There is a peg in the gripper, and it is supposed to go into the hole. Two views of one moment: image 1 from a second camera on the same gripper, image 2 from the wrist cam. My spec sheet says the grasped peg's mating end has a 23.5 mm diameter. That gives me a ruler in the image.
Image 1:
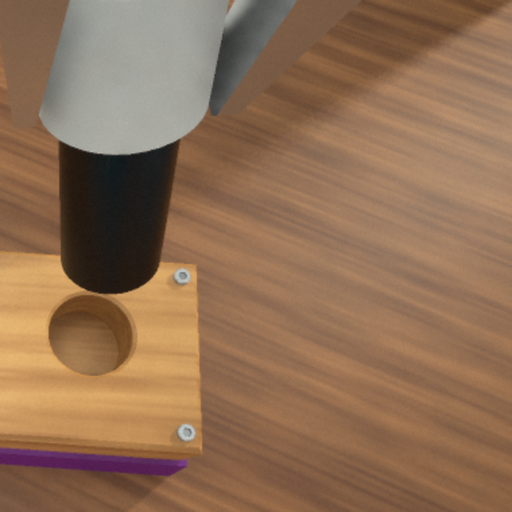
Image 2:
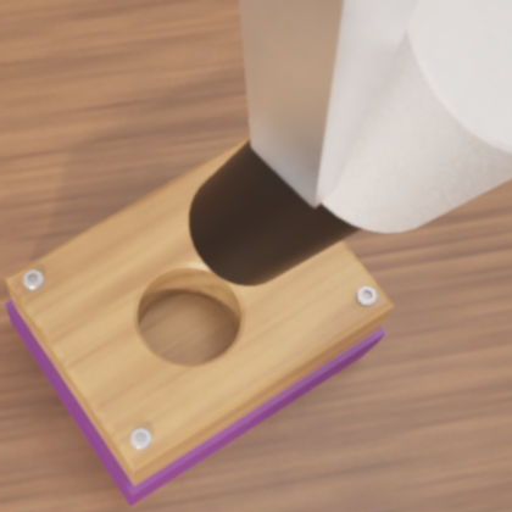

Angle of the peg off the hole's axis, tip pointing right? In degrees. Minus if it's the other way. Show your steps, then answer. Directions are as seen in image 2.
Tip at (238, 231)
50 mm back along its center line: (392, 118)
If it were straight, that would be at (278, 57)
The difference has a component of 124.4 px right
At about 7.03 px/mm, that's 124.4 / 7.03 = 17.7 mm
Its back end leans asin(17.7 / 50) = 21° that way, so its tip points left
So: -21
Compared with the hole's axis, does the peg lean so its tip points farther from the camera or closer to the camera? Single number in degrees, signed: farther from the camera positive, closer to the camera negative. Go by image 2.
+5
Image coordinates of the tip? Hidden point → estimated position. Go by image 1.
(109, 262)
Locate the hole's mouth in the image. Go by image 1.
(91, 333)
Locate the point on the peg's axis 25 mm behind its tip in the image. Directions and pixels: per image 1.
(115, 184)
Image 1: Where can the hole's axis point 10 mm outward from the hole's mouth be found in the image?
(99, 323)
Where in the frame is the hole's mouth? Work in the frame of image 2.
(189, 313)
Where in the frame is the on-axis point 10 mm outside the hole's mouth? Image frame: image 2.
(191, 296)
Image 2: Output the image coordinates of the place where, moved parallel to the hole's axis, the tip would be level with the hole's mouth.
(219, 316)
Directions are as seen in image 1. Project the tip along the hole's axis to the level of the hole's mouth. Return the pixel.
(72, 318)
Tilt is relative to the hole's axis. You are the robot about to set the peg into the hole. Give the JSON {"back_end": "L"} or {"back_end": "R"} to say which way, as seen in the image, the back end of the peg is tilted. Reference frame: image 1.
{"back_end": "L"}
